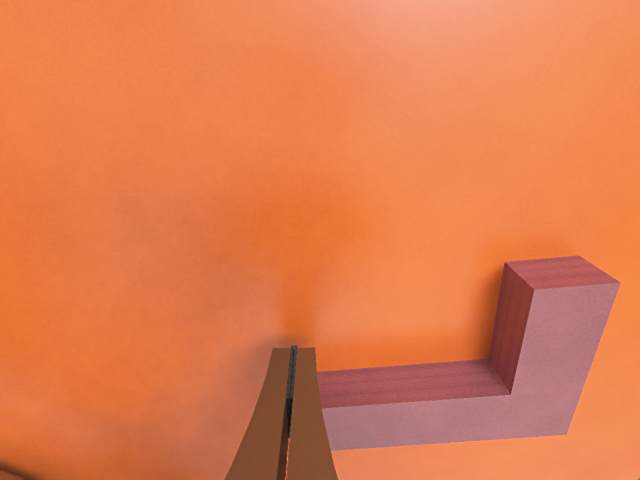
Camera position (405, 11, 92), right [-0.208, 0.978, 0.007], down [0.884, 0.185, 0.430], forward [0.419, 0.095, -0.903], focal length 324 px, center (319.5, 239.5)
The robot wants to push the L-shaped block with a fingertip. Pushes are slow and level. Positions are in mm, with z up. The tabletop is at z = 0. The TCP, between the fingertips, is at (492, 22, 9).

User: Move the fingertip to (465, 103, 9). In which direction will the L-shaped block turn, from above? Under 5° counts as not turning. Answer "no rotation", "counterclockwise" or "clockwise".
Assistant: clockwise
